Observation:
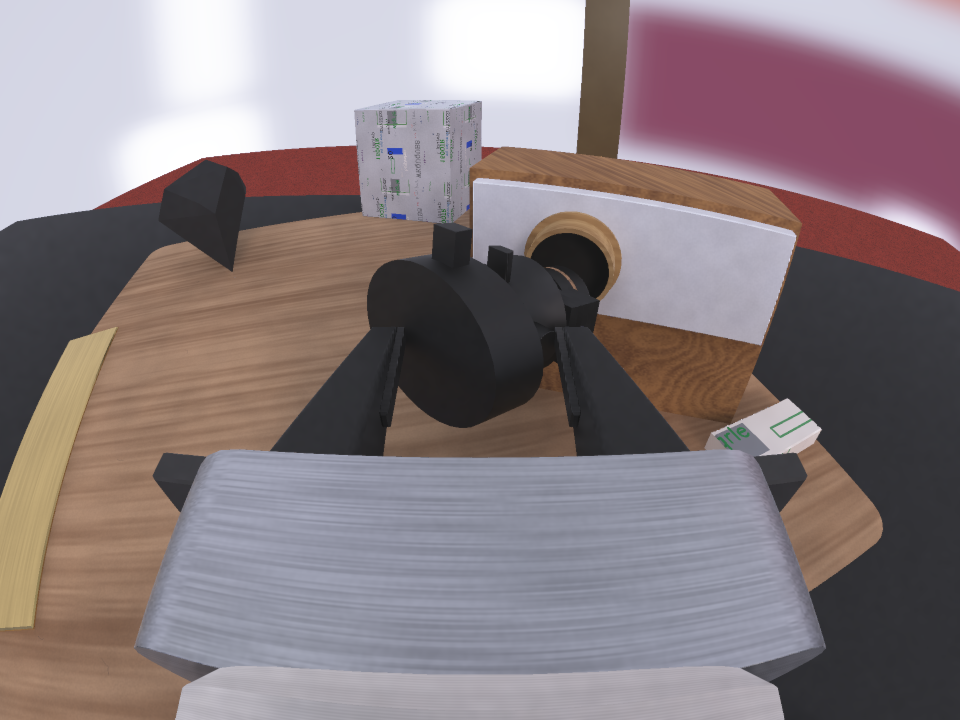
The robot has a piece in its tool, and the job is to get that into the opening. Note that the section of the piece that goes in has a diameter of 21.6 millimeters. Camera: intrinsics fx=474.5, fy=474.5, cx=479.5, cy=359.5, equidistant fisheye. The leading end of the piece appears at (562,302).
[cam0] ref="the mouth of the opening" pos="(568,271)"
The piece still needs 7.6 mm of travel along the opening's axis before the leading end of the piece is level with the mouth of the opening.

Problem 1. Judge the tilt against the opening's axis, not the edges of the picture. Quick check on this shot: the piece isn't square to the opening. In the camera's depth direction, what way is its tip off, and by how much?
Away from the camera, 3°

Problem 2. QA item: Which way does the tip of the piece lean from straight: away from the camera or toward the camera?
The tip leans 3° away from the camera.

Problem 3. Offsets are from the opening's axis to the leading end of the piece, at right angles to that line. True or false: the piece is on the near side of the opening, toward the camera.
False

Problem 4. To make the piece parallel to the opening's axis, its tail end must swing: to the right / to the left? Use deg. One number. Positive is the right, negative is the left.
34

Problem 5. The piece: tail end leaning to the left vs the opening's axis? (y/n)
Yes
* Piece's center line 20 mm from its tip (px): (513,315)
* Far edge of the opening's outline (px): (558,304)
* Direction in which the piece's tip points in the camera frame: [0.76, -0.26, 0.60]
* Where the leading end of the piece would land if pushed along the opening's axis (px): (566,290)
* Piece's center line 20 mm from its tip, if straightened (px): (551,338)
